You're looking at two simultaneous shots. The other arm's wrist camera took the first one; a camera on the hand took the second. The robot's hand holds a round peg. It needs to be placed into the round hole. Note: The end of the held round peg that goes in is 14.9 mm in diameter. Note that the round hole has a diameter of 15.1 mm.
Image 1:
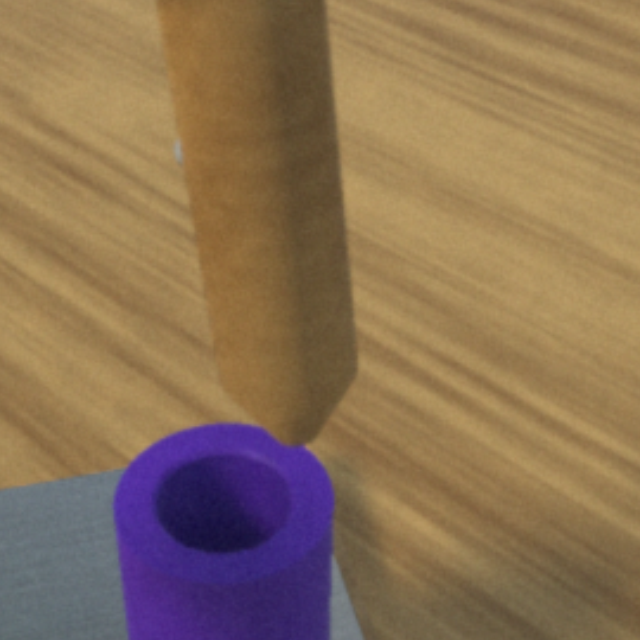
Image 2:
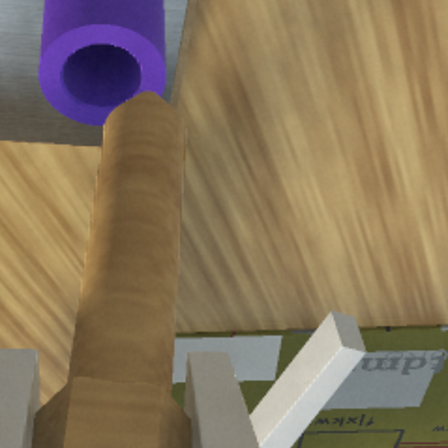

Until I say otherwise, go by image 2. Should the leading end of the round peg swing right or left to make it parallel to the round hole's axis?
left
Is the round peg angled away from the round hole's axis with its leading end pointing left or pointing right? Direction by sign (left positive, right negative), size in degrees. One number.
-4
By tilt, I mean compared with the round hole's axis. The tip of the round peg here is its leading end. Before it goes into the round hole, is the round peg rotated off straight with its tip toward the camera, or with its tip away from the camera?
It's rotated with its tip away from the camera.
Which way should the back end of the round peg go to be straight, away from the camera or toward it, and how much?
Away from the camera, 5 degrees.
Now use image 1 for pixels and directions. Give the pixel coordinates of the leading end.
(296, 432)
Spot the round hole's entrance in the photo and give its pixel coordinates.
(224, 498)
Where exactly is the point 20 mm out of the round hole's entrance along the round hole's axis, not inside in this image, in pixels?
(218, 362)
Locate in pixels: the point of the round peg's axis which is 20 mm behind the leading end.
(277, 282)
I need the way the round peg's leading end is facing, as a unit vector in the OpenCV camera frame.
[0.06, 0.79, 0.61]
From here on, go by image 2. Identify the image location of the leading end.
(148, 101)
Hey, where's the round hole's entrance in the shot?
(102, 78)
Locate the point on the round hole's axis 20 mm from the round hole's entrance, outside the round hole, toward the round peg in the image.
(100, 155)
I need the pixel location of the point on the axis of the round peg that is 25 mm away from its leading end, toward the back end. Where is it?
(138, 195)
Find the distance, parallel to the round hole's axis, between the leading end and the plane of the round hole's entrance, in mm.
7.0 mm
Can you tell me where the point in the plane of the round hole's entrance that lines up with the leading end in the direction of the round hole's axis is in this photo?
(147, 76)
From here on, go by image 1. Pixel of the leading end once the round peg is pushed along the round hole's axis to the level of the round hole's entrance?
(296, 477)
